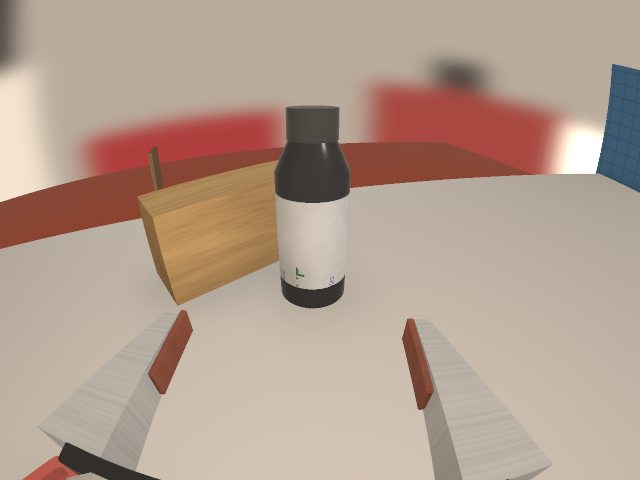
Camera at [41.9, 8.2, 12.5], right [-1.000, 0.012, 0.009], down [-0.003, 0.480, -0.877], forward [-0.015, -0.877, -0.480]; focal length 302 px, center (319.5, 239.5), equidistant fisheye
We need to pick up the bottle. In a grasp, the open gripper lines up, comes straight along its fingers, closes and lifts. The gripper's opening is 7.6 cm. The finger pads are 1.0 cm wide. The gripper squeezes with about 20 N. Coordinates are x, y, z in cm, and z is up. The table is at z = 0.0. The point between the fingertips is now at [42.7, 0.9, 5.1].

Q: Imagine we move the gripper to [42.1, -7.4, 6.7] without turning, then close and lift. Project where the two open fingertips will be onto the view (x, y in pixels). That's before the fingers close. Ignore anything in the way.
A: [245, 195] and [381, 197]

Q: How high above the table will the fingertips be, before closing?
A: 6.7 cm

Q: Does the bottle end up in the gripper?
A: Yes.
